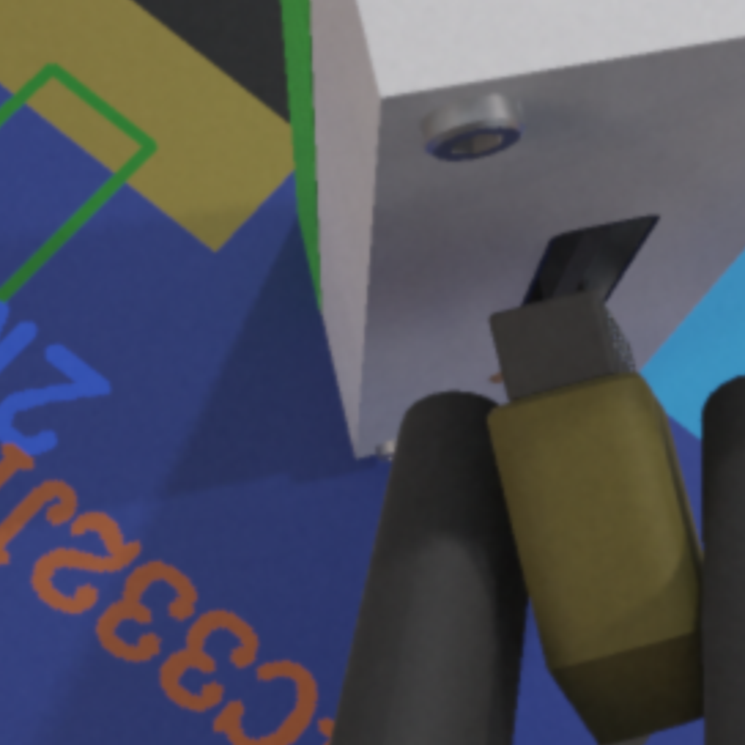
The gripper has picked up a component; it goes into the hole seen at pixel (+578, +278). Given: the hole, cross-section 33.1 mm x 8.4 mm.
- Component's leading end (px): [567, 330]
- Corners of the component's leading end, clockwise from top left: [485, 314], [595, 286], [629, 342], [545, 364]
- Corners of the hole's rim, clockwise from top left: [557, 235], [656, 215], [595, 312], [514, 330]
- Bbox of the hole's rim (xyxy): [514, 215, 656, 330]
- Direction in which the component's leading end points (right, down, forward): [-0.26, -0.95, 0.15]
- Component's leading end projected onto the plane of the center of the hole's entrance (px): [540, 229]
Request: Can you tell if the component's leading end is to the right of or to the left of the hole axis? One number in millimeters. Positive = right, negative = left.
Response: -2.0
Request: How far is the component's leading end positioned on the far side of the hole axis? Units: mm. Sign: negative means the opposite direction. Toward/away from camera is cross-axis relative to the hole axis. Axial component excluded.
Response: -20.1
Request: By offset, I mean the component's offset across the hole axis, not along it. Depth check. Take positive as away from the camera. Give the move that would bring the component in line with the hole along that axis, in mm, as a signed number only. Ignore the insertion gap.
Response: +20.1
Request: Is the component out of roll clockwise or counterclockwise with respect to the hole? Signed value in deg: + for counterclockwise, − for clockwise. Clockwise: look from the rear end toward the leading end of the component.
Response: 15
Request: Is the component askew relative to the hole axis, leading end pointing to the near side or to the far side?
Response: Near side
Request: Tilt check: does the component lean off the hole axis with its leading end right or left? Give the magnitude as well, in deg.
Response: Right, 1 deg
